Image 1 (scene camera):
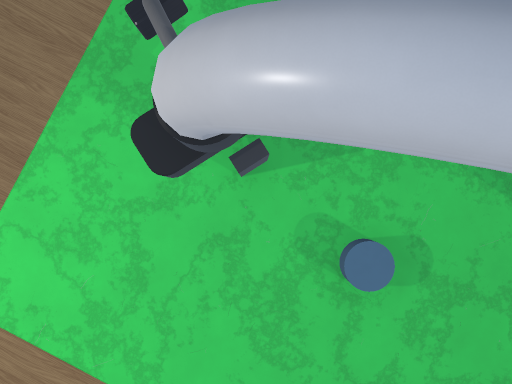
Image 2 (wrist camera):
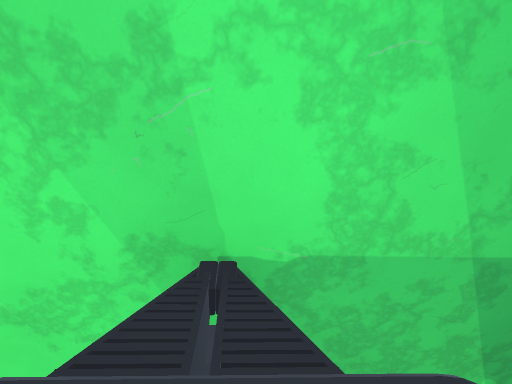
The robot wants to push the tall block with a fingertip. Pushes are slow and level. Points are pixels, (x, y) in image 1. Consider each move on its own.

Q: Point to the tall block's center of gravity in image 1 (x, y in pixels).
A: [249, 159]

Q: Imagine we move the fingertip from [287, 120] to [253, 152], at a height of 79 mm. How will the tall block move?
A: It starts to tip over.

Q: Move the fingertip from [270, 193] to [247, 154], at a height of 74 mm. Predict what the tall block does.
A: It starts to tip over.
